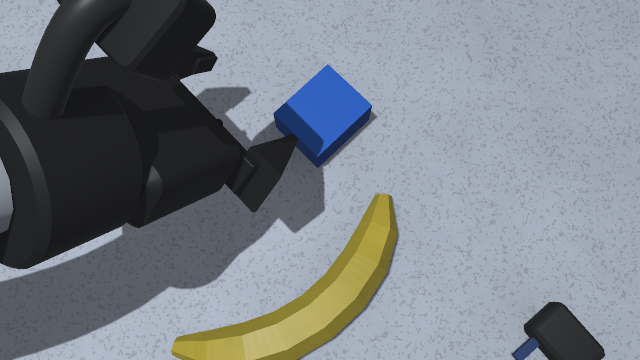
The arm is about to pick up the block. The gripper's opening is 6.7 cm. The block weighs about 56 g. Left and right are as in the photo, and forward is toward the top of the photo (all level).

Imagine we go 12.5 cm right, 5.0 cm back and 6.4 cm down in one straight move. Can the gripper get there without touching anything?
No.
